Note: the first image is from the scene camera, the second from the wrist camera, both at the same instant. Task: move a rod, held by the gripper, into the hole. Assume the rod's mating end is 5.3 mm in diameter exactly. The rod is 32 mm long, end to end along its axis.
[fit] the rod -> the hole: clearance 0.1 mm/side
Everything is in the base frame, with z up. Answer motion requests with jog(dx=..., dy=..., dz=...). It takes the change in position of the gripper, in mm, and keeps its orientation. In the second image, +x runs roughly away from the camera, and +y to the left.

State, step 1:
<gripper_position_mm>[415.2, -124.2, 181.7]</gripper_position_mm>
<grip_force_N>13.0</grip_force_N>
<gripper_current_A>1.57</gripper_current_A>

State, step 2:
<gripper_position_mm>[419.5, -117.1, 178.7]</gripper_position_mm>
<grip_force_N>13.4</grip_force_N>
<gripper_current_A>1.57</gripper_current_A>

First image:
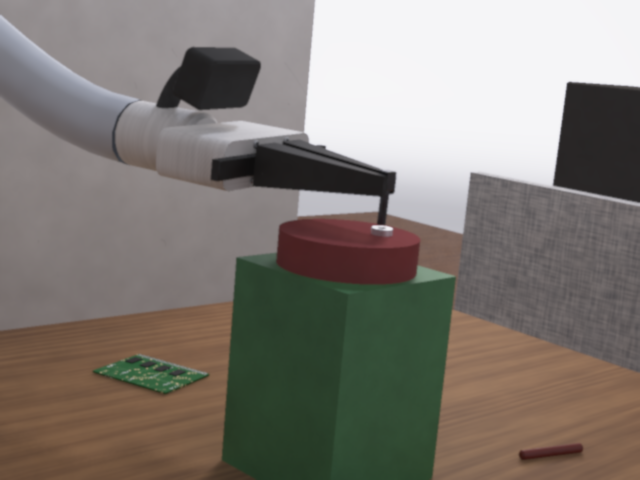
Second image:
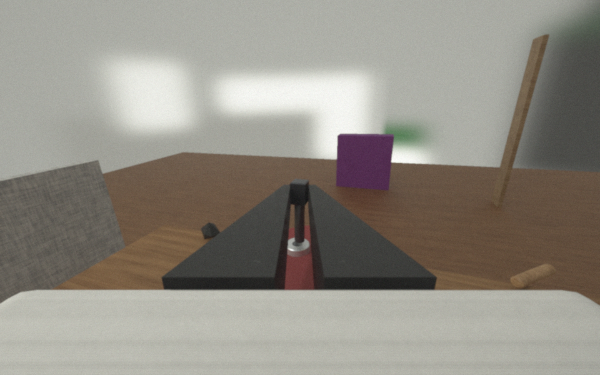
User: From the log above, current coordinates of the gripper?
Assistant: [419.5, -117.1, 178.7]
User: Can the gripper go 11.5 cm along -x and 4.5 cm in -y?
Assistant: jog(dx=-115.0, dy=-45.0, dz=0.0)
